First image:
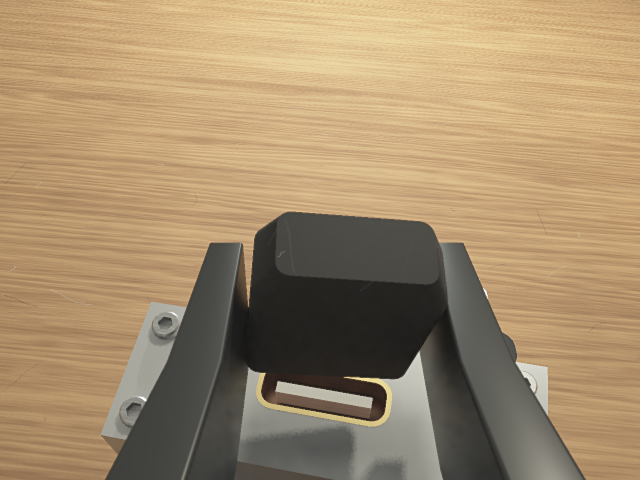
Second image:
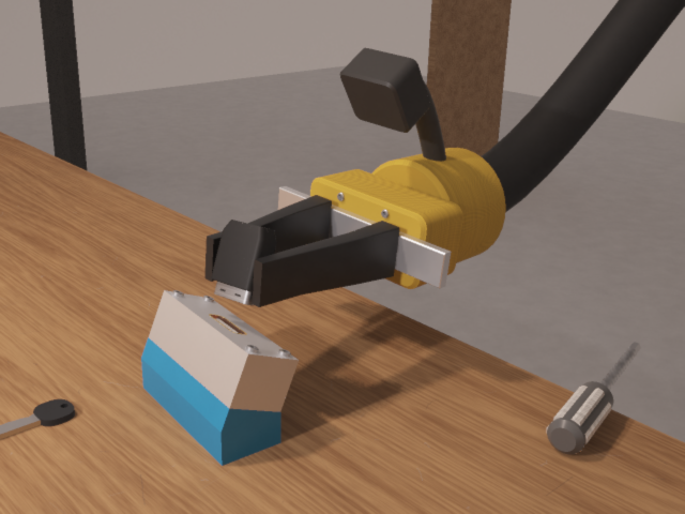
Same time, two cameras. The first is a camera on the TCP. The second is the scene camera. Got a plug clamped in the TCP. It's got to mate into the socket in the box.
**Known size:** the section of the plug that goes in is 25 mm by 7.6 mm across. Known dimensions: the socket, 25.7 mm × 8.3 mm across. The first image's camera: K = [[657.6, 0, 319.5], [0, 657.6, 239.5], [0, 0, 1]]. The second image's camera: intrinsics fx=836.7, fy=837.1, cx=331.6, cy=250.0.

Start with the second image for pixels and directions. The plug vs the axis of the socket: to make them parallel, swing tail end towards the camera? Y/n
yes
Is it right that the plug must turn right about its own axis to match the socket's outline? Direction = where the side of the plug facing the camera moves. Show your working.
Across its leading end, its midline runs from (217, 294) to (251, 305)
Matched to the socket, that would run from (220, 294) to (247, 305)
So it's rolled about 11° right
Final answer: no
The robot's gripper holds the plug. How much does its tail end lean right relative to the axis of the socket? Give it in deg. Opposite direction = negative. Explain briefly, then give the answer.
Leading end at (233, 299)
30 mm back along its center line: (248, 242)
If it were straight, that would be at (252, 244)
The difference has a component of 5.1 px left
At about 2.0 px/mm, that's 5.1 / 2.0 = 2.6 mm
Its tail end leans asin(2.6 / 30) = 5° that way, so its leading end points right
Final answer: -5
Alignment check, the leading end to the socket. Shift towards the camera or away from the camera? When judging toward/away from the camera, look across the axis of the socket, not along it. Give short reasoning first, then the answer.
The second image: leading end at (233, 299), socket at (227, 324)
The first image: leading end at (321, 357), socket at (323, 393)
Let g be the gap along the axis, d the offset away from the second image's camera, and s the offset to the right in the second image
s ≈ -1.0 mm
In the second image it looks 12.7 mm out along the axis: 0.97 g + 0.23 d = 12.7
In the first image it looks 6.6 mm out along the axis: 0.37 g - 0.69 d - 0.63 s = 6.6
Solving: g = 13.4 mm, d = -1.4 mm
Final answer: away
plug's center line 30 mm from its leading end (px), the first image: (347, 279)
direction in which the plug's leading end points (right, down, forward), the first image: [-0.13, 0.55, 0.83]
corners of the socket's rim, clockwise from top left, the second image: (208, 314), (221, 316), (247, 334), (233, 332)
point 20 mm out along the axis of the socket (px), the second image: (240, 287)
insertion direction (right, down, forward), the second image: [-0.33, 0.94, 0.11]
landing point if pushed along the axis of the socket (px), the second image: (225, 324)
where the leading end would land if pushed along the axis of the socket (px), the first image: (322, 384)
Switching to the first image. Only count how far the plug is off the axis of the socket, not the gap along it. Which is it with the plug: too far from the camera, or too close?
Too far from the camera, 1.8 mm.
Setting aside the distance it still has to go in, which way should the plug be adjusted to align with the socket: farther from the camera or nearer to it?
Nearer
